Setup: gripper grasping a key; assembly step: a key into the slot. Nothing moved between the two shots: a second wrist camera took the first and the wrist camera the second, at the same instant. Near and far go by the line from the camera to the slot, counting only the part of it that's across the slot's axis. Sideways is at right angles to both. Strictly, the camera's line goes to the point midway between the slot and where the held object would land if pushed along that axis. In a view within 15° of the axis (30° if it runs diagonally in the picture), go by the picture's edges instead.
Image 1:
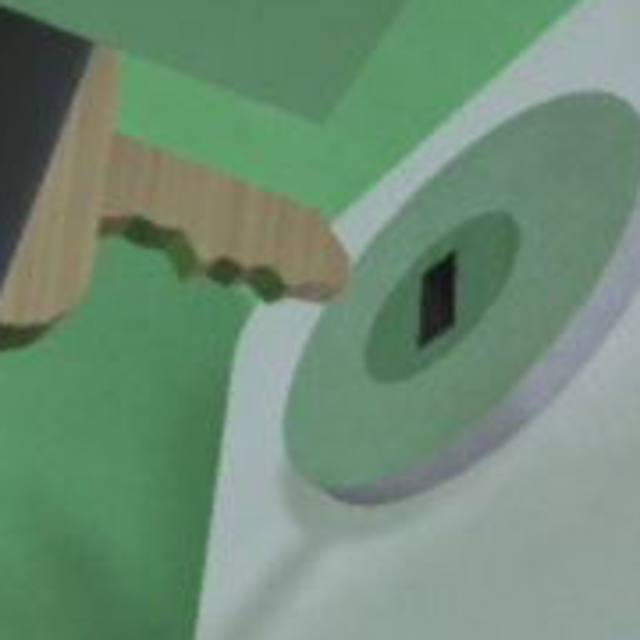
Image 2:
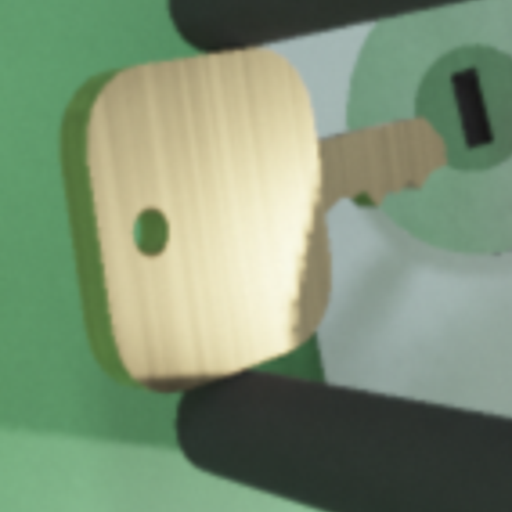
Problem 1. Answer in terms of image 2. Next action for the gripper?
Tilt the key's back end 11 degrees toward the top of the picture and 5 degrees to the near side, pivoting on its leading end. Twist it 12 degrees counterclockwise, as seen from its back end. Shift the key 5 mm toward the top of the picture and 2 mm to the far side. Then guide it straight in.

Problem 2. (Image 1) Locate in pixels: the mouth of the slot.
(437, 299)

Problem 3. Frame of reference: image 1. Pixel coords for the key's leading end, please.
(337, 281)

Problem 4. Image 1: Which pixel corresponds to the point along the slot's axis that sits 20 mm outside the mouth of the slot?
(242, 156)

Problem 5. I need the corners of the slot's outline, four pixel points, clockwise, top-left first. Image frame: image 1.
(422, 274), (457, 247), (454, 325), (418, 351)

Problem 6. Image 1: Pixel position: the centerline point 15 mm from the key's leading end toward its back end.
(157, 214)

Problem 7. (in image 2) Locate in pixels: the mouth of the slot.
(471, 108)

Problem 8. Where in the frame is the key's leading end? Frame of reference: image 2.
(434, 152)

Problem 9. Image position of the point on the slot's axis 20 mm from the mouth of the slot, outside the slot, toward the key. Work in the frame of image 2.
(372, 96)

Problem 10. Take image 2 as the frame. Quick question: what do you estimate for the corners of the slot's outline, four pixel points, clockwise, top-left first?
(449, 74), (476, 65), (494, 142), (467, 150)

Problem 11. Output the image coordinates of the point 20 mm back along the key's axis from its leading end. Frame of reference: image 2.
(307, 186)

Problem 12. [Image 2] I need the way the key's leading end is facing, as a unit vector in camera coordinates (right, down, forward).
[0.76, -0.15, 0.63]

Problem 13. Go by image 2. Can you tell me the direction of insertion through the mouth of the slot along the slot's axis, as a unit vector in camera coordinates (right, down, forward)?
[0.70, 0.03, 0.71]

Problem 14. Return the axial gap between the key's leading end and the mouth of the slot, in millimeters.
10 mm

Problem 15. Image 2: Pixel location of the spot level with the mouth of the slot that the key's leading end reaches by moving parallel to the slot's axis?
(481, 155)

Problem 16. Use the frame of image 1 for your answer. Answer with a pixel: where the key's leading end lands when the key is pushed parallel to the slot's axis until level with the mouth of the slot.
(433, 349)

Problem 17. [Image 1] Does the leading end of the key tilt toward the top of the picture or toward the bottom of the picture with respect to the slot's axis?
Up
